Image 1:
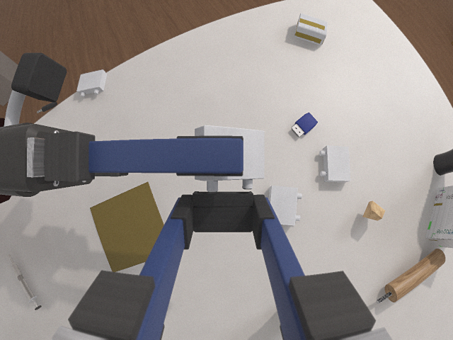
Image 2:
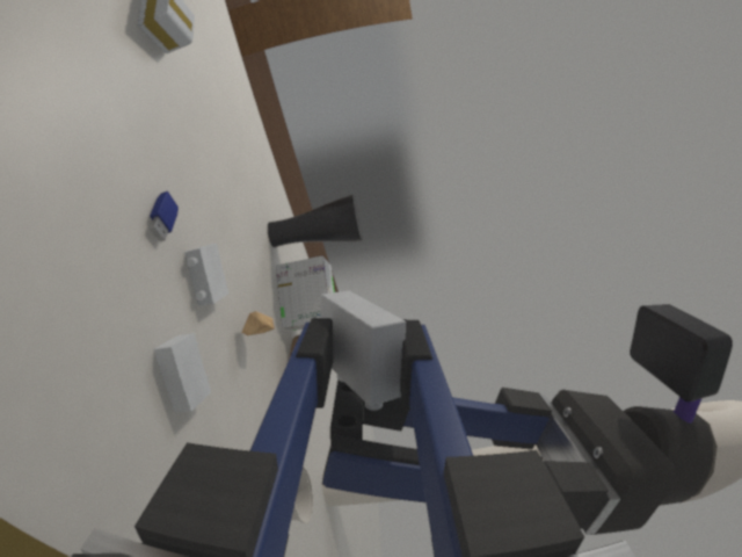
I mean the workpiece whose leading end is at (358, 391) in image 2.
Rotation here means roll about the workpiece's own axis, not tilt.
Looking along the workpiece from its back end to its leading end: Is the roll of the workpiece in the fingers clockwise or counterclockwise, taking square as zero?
counterclockwise
